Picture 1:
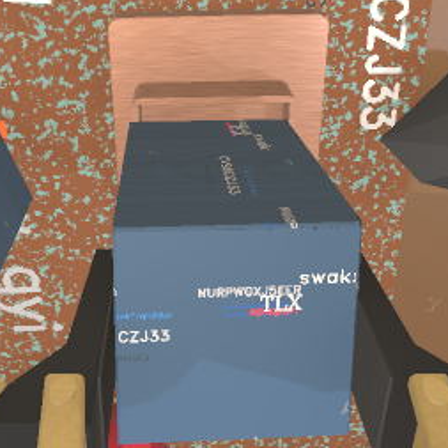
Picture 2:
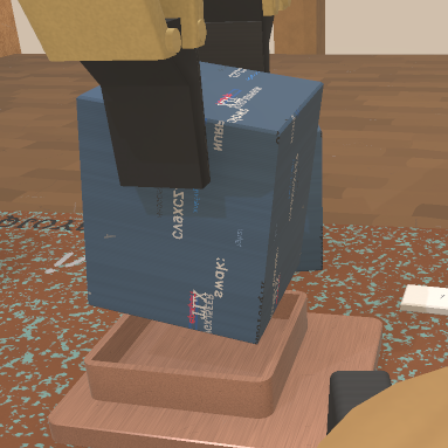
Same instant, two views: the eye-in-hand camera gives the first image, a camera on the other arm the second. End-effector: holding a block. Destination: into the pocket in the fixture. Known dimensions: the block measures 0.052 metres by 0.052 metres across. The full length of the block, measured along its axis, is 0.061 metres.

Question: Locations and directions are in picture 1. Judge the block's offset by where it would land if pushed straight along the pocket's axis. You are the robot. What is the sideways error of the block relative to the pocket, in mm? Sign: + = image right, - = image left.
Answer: -3 mm

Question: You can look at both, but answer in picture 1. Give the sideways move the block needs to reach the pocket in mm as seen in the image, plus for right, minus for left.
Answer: +3 mm

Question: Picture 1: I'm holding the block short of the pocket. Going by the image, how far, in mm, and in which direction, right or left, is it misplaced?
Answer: 3 mm, left

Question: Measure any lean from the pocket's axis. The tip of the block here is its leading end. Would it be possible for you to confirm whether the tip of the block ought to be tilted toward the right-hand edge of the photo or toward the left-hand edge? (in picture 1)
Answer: It ought to be tilted toward the right-hand edge.

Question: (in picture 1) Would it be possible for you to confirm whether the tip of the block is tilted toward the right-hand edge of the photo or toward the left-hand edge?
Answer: It is tilted toward the left-hand edge.

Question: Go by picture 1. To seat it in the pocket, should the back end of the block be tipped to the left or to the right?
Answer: left

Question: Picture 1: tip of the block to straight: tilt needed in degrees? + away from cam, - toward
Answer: -8°

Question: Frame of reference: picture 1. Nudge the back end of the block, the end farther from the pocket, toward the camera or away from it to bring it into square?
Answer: Away from it

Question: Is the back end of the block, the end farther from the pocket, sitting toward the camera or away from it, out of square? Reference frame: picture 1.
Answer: Toward the camera
